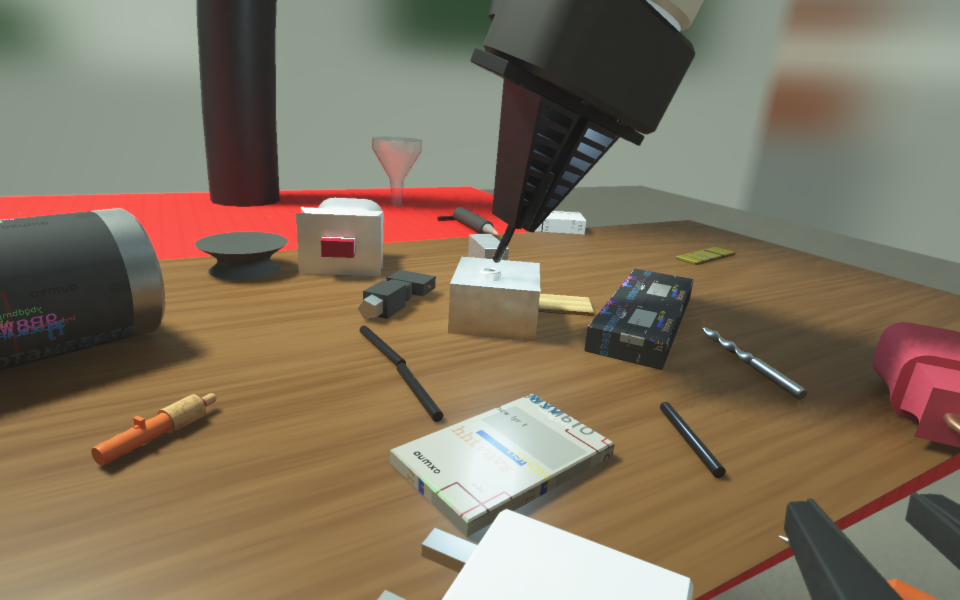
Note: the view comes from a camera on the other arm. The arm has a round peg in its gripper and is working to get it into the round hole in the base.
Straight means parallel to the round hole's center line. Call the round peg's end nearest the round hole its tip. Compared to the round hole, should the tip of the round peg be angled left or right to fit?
Right.

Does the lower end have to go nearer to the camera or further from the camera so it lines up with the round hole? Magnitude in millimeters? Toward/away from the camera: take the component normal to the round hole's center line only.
2 mm nearer

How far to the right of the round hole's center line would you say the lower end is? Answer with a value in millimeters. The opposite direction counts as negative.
2

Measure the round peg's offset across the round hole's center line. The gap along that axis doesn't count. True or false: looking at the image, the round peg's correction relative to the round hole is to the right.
False

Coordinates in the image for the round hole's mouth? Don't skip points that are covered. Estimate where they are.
(489, 269)

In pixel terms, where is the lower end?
(495, 262)

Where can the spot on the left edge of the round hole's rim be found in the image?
(484, 269)

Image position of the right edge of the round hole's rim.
(495, 270)

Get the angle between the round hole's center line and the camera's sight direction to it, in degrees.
73

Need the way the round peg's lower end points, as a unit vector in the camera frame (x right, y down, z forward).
[-0.41, 0.85, 0.32]

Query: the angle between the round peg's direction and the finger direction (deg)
0

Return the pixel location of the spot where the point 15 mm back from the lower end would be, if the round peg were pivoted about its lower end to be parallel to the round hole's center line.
(497, 234)

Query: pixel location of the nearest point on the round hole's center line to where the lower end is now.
(490, 263)
